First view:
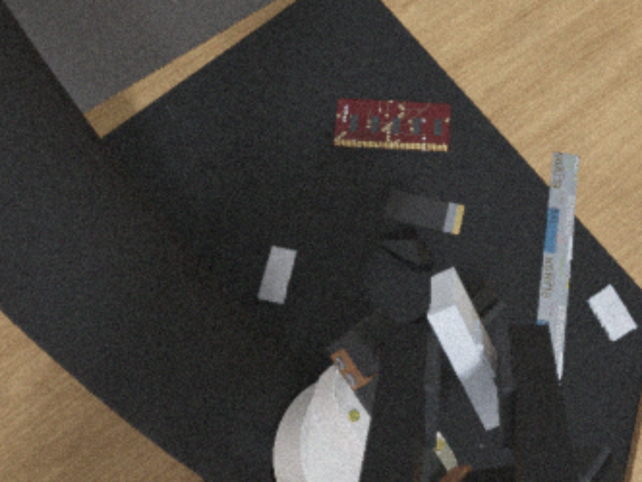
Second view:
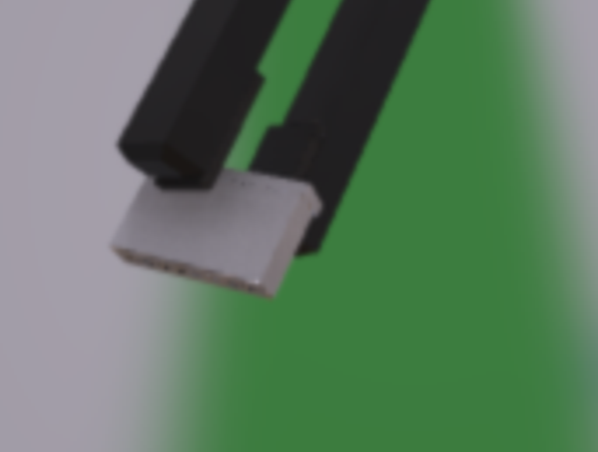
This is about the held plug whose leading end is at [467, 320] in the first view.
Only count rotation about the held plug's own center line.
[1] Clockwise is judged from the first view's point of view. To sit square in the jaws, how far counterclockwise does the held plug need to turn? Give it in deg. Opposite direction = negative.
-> -25
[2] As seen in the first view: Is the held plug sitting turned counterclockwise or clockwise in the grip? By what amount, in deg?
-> counterclockwise, 25°
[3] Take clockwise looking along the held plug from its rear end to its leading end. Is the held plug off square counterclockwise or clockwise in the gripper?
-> counterclockwise
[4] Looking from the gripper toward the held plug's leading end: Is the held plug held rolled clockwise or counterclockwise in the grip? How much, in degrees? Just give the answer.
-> counterclockwise, 25°
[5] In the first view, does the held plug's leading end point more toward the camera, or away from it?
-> away
